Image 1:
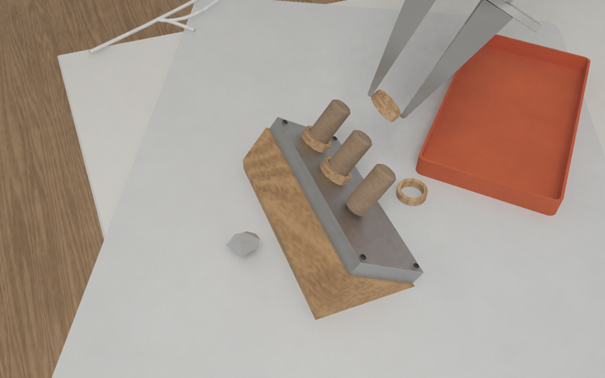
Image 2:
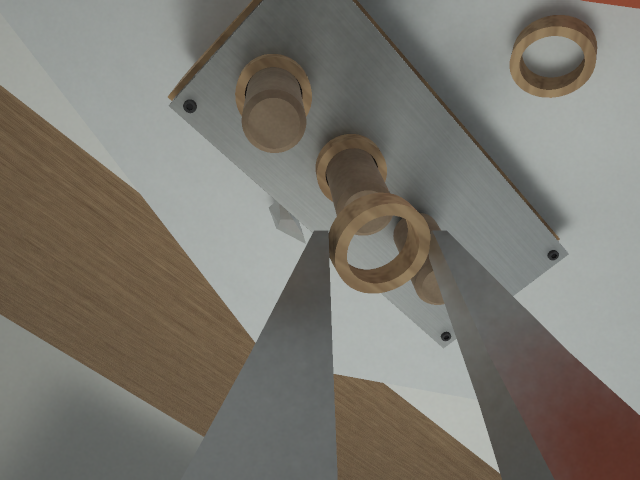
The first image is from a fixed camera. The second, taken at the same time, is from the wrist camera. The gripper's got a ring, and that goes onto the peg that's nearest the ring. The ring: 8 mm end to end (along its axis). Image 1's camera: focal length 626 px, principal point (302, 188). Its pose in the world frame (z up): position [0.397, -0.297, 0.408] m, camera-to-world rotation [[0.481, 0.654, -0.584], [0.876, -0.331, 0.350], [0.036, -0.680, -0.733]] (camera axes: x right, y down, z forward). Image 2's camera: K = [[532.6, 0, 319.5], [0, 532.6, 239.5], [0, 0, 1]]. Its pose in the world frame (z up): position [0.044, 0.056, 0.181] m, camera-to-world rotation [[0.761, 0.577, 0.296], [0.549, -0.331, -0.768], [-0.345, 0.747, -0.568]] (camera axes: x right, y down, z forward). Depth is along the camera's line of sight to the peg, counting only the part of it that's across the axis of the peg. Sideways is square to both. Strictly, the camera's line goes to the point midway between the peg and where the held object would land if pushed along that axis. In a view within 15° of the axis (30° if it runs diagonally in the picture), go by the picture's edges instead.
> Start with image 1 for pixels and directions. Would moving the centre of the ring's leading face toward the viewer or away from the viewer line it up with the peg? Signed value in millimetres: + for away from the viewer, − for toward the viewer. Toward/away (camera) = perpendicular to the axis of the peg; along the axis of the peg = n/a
-4.1
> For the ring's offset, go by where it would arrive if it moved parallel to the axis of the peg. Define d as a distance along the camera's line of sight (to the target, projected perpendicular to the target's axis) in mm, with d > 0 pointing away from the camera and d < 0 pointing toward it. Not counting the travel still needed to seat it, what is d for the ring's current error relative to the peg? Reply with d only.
4.1
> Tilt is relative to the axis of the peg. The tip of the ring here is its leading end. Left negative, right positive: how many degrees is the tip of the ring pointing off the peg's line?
-10.7°
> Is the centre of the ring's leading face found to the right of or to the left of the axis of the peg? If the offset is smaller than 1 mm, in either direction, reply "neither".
left
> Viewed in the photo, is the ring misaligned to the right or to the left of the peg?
Left
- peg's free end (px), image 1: (363, 136)
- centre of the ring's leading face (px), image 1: (382, 108)
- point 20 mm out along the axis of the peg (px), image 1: (379, 117)
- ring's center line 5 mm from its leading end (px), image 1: (387, 104)
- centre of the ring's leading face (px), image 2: (373, 237)
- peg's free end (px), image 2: (366, 212)
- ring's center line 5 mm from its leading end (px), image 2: (380, 245)
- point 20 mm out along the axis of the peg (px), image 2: (377, 240)
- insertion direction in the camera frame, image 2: [-0.08, -0.46, 0.88]
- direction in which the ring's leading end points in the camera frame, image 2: [-0.26, -0.45, 0.85]
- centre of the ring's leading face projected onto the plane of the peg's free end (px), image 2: (360, 200)
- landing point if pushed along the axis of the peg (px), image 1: (362, 133)
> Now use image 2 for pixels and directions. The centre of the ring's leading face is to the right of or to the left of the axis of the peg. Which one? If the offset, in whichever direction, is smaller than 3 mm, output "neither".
neither
